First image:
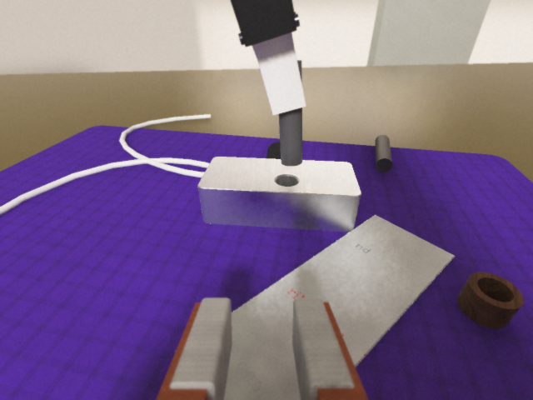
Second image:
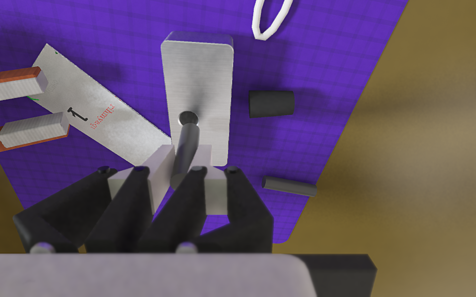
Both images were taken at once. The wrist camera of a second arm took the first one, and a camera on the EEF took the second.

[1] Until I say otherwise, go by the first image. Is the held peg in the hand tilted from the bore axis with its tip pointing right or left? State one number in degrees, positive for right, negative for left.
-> 5
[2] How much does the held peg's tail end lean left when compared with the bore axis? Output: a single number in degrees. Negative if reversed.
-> 5
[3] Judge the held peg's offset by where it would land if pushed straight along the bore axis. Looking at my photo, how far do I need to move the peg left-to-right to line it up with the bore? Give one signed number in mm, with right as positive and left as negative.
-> -2.3 mm
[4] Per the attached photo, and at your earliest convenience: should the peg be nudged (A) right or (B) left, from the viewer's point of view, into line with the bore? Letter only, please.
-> B
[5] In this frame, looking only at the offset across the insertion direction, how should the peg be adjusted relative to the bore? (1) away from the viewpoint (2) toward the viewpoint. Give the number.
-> 2
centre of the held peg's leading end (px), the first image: (291, 162)
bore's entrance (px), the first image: (286, 180)
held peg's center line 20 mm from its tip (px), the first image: (290, 129)
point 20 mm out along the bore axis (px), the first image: (288, 150)
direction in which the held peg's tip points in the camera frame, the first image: [0.07, 0.86, 0.50]
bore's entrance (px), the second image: (188, 120)
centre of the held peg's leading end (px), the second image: (190, 131)
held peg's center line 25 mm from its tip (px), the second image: (187, 150)
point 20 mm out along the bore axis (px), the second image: (184, 135)
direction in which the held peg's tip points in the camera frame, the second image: [-0.09, -0.54, 0.84]
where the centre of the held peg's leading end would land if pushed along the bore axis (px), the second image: (192, 123)
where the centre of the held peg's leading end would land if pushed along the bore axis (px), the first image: (290, 178)
